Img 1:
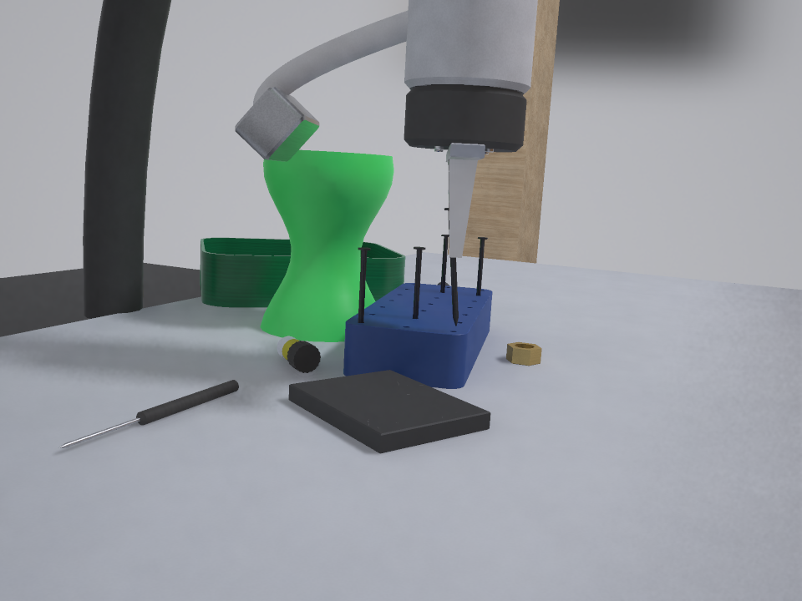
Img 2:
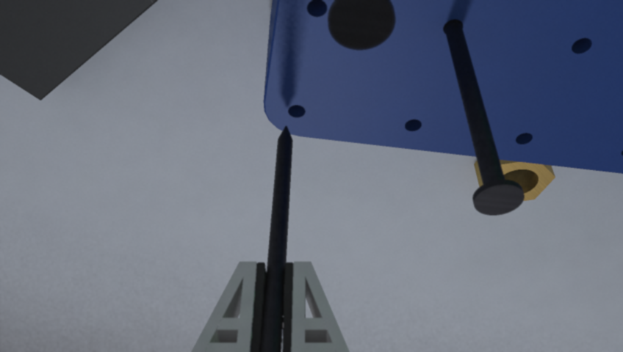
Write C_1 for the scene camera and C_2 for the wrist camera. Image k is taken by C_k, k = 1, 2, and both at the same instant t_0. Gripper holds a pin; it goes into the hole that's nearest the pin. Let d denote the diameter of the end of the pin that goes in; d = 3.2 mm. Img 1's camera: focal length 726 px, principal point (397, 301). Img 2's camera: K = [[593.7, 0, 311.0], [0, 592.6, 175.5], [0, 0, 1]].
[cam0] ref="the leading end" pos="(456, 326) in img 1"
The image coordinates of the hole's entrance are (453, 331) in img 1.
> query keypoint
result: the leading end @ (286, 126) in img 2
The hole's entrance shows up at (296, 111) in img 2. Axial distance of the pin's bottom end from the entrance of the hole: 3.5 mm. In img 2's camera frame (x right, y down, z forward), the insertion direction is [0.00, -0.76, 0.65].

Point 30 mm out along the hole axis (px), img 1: (457, 277)
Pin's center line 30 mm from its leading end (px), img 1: (453, 271)
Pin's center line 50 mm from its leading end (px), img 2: (272, 327)
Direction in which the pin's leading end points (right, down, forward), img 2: [0.01, -0.68, 0.73]
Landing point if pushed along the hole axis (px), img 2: (286, 115)
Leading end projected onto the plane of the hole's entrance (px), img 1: (455, 332)
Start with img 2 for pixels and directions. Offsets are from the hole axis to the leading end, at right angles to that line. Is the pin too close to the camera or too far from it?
Too far
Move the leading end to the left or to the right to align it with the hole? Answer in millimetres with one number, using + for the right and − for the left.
2.2
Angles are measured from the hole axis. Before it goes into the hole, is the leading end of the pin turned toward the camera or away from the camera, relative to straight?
away
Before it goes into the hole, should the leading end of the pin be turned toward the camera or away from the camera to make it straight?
toward
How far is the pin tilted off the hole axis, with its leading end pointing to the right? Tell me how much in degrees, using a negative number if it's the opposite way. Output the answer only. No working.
1.0
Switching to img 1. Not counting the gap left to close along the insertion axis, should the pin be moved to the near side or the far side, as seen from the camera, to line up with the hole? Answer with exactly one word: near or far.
far
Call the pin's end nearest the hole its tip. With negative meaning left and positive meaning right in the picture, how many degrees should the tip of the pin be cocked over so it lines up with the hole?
-6.3°
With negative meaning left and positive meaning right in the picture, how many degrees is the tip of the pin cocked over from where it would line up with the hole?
6.3°
